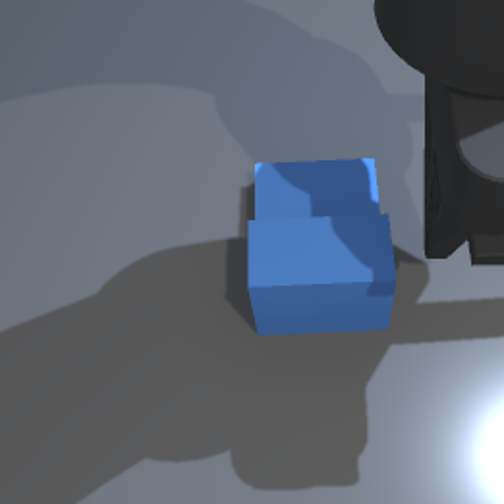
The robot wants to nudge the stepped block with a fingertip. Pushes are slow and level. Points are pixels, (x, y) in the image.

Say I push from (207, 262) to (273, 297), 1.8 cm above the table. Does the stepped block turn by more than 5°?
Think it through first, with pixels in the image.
In the image, it goes mostly right.
The center of mass is at (319, 251).
The push's line passes below the center of mass.
Pushing right, below the center of mass, turns it counterclockwise.
Answer: Yes
